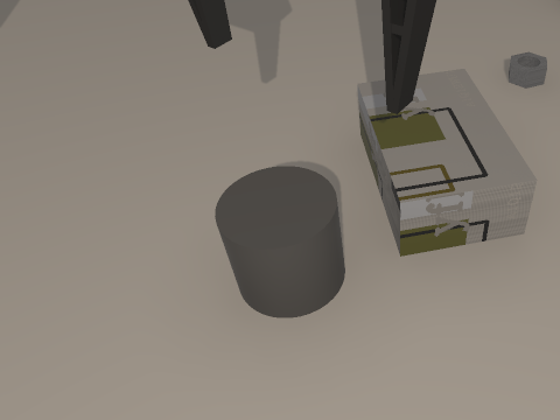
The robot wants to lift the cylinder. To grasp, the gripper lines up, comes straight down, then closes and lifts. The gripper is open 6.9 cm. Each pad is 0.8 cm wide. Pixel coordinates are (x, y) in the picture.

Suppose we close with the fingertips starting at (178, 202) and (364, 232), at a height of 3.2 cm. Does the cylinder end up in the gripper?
Yes
